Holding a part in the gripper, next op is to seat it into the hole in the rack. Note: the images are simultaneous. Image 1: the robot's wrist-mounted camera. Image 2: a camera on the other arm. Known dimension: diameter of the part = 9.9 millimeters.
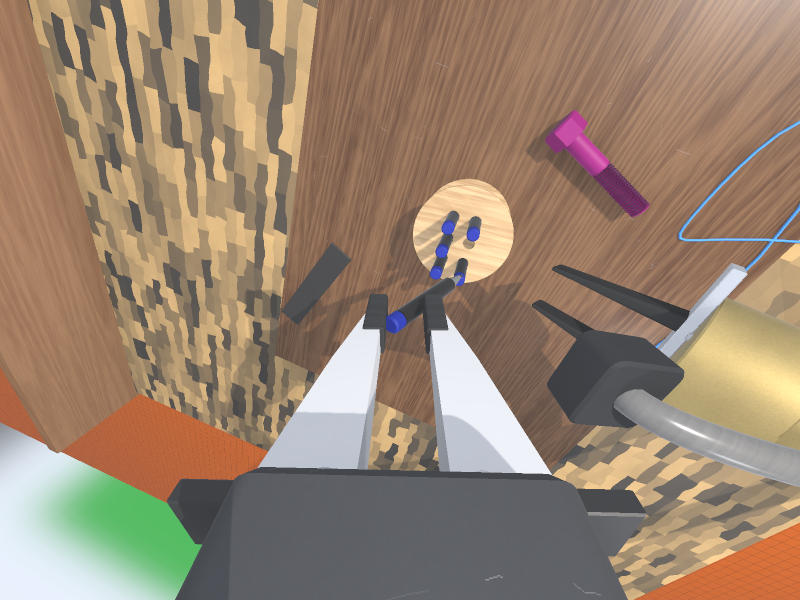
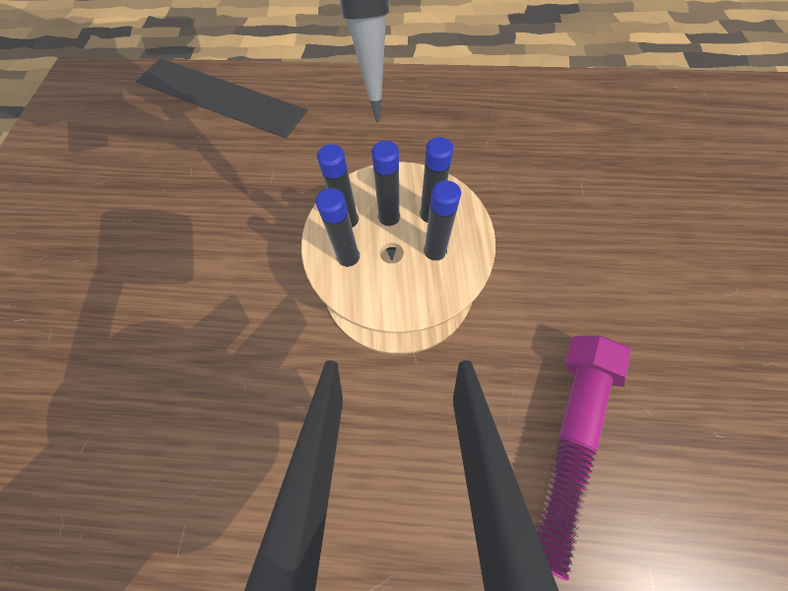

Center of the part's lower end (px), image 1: (462, 275)
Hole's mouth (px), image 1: (468, 243)
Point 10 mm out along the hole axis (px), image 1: (467, 247)
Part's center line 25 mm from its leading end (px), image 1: (445, 286)
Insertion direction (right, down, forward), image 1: [0.26, -0.46, 0.85]
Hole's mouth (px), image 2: (391, 253)
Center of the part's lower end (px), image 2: (377, 121)
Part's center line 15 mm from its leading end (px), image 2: (369, 49)
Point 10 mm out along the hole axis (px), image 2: (391, 241)
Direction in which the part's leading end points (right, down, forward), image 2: [0.08, 0.66, 0.74]
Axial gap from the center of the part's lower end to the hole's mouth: 69.4 mm
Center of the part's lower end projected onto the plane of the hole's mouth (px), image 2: (388, 253)
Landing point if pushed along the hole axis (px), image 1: (468, 245)
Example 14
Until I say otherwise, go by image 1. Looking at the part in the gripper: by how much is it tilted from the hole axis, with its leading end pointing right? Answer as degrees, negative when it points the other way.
21
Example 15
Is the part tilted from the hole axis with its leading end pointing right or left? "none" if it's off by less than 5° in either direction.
Right
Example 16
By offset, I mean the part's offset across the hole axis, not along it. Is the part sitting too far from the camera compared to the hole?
Yes
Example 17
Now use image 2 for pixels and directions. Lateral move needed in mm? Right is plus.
1.6 mm
